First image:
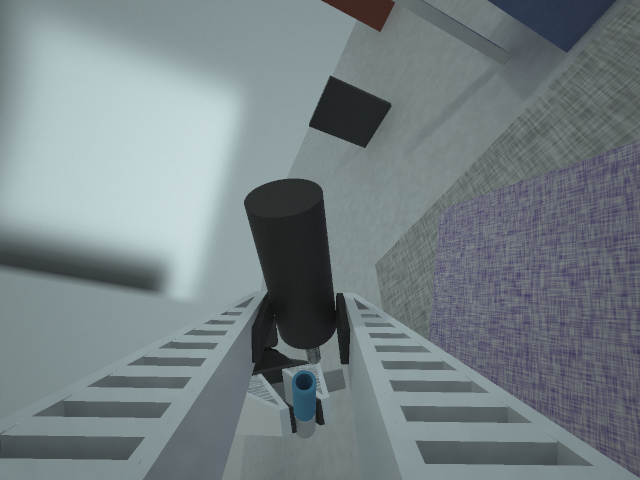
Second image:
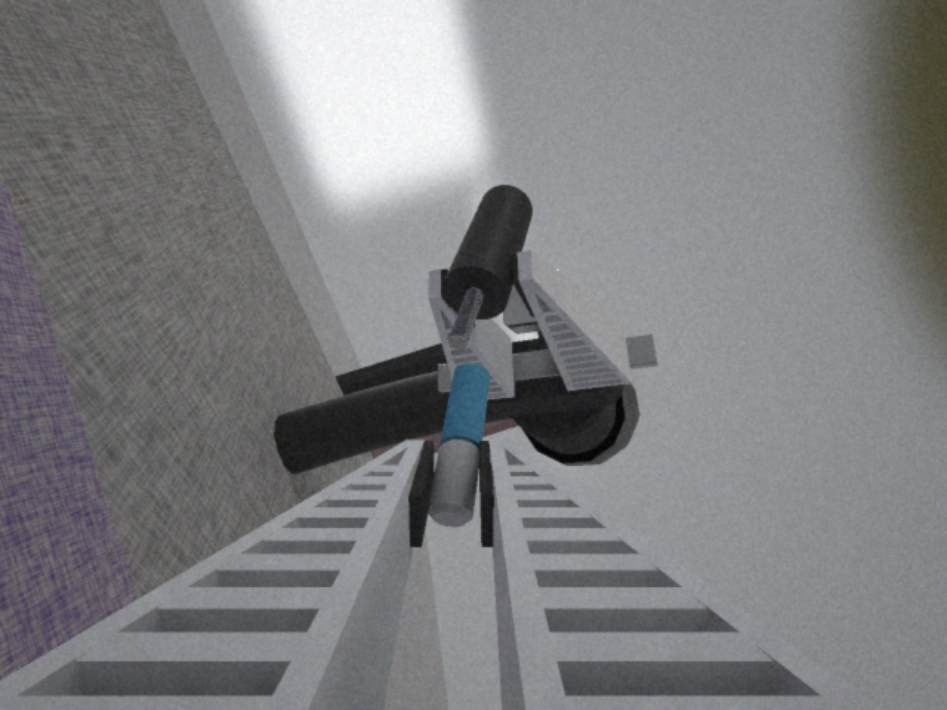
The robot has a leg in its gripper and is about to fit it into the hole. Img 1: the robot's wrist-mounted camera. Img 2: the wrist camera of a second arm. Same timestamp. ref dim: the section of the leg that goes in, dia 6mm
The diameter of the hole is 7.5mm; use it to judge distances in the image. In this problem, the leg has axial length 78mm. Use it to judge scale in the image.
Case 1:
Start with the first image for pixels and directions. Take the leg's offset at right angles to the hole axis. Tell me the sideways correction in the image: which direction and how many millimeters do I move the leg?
Left, 4.3 mm

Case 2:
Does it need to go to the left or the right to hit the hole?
left

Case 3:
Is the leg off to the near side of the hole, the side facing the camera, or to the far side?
far

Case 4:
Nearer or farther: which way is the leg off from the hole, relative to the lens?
Farther

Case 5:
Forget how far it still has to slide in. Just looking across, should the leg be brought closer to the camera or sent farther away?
closer

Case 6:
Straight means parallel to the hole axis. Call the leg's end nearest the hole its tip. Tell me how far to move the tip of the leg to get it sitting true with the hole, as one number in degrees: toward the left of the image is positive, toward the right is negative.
7°

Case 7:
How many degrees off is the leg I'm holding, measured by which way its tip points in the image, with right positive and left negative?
7°
